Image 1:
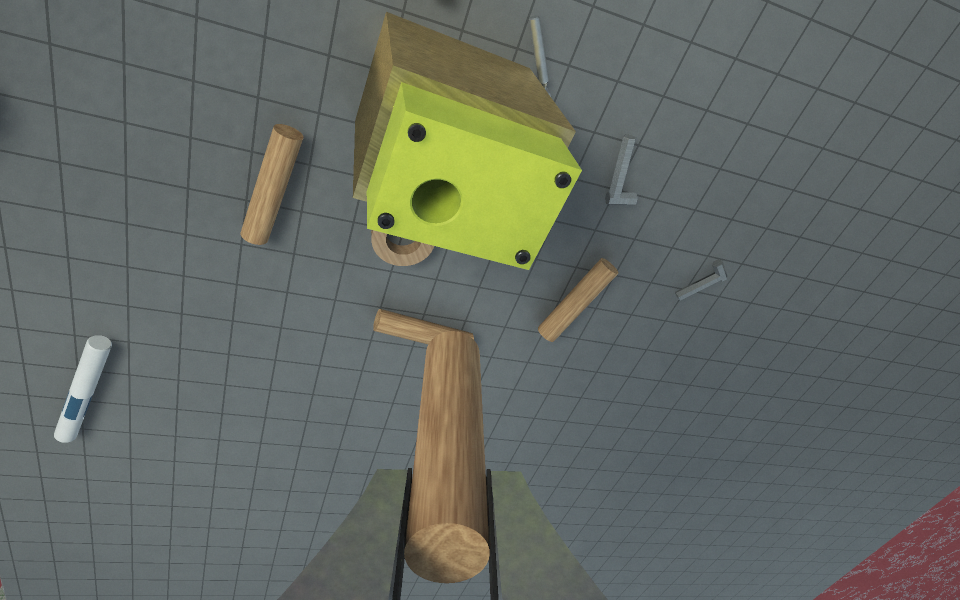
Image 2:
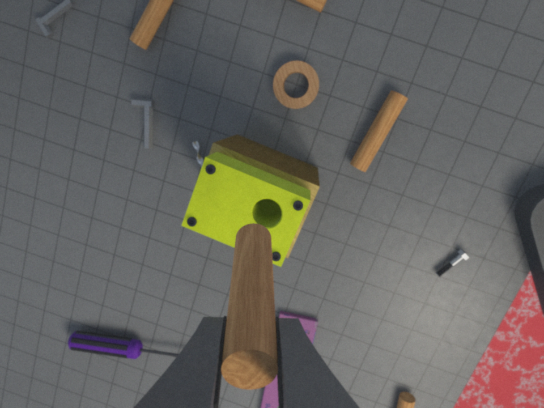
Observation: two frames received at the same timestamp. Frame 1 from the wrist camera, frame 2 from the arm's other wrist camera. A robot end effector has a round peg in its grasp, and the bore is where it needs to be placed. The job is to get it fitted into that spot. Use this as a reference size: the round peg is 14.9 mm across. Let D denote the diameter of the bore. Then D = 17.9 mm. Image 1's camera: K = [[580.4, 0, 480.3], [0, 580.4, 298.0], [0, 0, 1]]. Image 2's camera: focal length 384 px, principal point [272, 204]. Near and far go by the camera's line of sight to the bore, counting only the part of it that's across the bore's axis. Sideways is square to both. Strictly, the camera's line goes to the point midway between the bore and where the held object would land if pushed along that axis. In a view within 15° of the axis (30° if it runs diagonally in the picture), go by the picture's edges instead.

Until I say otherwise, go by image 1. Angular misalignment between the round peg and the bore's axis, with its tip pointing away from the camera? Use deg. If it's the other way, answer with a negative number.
13
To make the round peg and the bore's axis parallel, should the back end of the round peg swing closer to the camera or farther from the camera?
farther
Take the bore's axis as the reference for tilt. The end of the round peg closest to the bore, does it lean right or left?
It leans right.
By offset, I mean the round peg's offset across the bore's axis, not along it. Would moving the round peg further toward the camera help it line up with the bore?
Yes
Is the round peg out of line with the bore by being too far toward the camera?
No
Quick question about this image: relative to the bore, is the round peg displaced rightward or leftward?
It's displaced leftward.
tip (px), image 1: [452, 354]
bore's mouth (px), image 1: [436, 202]
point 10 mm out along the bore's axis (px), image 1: [439, 216]
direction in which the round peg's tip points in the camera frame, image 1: [-0.03, -0.44, 0.90]
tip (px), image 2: [253, 238]
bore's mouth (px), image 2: [266, 213]
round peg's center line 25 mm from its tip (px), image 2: [252, 275]
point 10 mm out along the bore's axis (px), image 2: [264, 218]
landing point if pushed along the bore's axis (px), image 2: [271, 199]
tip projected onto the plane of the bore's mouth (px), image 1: [430, 223]
